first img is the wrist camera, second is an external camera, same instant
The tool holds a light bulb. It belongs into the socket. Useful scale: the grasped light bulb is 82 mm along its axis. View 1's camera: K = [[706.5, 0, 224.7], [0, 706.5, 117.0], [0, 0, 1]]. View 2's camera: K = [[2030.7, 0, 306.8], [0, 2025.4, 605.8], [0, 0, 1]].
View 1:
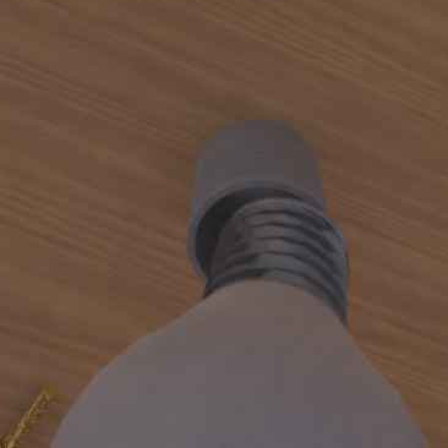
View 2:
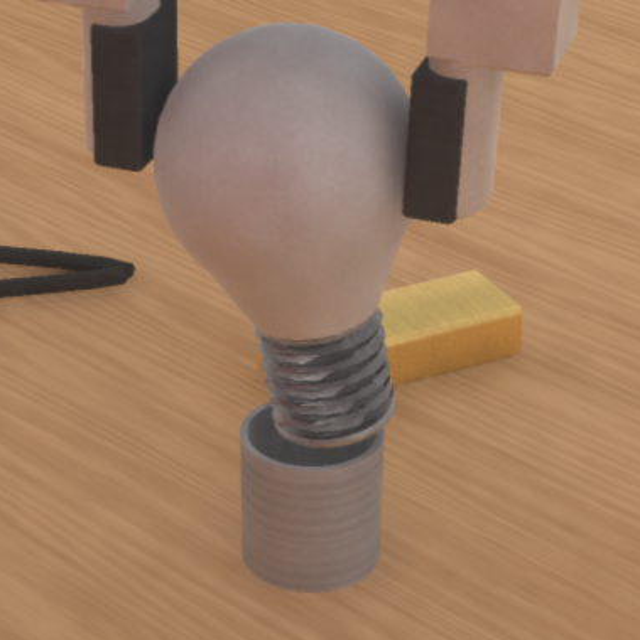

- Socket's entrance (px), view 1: [260, 245]
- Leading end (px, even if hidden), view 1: [284, 248]
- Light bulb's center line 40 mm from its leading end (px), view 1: [257, 412]
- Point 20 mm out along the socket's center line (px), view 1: [264, 308]
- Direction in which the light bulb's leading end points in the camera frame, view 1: [0.17, -0.44, 0.88]
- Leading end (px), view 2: [335, 416]
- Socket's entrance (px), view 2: [312, 431]
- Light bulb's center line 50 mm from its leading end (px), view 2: [295, 196]
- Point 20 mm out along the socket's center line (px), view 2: [312, 346]
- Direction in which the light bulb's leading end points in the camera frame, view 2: [0.16, 0.79, 0.59]
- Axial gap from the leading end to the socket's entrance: 3.5 mm
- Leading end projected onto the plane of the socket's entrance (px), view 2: [335, 431]
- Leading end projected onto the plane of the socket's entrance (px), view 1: [283, 238]
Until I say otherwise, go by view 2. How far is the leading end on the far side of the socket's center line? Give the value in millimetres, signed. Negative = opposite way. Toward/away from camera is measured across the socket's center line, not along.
0.2
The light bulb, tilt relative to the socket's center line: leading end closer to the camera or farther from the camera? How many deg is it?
0°
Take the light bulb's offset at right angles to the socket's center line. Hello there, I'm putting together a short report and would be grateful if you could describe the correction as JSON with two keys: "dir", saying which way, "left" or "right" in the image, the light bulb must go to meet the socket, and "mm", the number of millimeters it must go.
{"dir": "left", "mm": 4.8}
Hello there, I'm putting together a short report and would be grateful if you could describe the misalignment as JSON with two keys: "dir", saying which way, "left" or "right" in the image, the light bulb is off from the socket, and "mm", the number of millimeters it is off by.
{"dir": "right", "mm": 4.8}
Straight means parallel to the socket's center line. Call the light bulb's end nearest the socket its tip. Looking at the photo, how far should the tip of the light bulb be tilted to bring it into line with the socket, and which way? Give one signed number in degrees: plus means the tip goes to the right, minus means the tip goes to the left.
-10°
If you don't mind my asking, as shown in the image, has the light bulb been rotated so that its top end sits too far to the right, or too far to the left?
Its top end sits 10° too far to the left.
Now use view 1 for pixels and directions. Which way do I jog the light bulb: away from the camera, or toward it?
away
